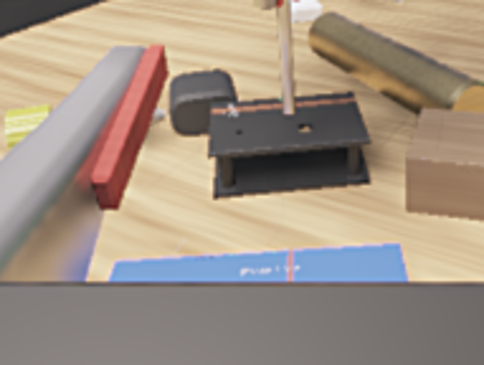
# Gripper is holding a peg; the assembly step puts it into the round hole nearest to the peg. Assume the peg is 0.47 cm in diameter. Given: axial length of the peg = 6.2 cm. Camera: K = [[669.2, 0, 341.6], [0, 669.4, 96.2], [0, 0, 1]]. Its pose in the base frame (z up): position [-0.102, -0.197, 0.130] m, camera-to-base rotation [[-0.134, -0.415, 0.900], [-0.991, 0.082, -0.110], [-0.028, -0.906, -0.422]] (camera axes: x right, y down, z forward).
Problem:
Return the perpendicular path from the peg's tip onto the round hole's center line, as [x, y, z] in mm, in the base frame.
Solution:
[4.9, -5.5, 0.0]
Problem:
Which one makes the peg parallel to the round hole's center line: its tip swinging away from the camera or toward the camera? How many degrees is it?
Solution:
Toward, 0.9 degrees
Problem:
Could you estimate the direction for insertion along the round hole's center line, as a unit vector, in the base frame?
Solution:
[0.00, 0.00, -1.00]
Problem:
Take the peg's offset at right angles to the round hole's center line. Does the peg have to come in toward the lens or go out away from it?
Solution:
out
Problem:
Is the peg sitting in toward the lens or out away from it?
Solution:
in
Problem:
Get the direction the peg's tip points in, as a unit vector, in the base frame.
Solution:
[0.02, 0.01, -1.00]
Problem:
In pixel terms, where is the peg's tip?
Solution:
(289, 112)
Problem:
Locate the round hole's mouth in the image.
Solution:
(305, 126)
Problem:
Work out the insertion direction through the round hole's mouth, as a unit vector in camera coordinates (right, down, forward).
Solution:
[0.03, 0.91, 0.42]
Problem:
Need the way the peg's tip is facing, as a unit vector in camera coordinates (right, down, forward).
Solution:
[0.01, 0.90, 0.44]
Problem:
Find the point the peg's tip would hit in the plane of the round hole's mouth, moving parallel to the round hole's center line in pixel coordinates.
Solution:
(290, 134)
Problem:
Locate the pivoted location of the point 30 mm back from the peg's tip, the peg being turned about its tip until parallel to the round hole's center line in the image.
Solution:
(283, 30)
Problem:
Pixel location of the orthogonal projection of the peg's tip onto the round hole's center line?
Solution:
(304, 105)
